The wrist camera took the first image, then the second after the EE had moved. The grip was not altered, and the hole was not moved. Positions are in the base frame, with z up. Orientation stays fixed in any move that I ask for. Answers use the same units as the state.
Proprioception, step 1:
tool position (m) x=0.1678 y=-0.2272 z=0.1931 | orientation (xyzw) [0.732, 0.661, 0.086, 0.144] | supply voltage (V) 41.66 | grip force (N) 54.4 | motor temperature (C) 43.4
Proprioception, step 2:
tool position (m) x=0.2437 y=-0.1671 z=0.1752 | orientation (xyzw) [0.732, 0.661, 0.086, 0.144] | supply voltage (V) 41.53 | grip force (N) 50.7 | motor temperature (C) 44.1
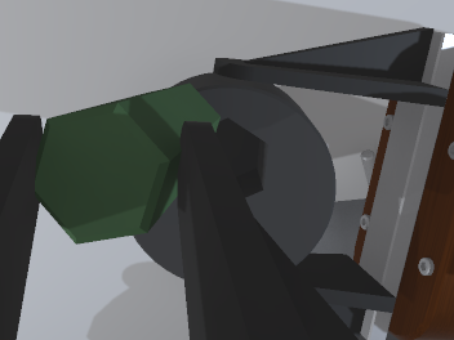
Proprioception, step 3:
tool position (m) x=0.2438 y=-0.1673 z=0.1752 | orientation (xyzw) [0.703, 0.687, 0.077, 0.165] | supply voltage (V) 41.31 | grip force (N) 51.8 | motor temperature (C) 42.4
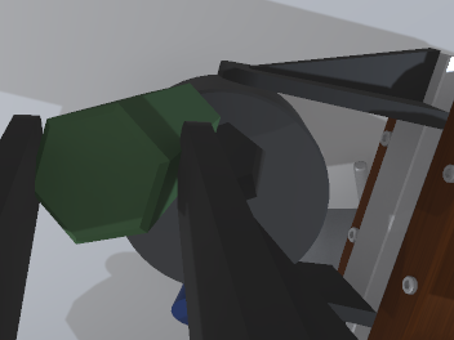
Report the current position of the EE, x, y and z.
x=0.2438 y=-0.1673 z=0.1752
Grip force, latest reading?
51.8 N
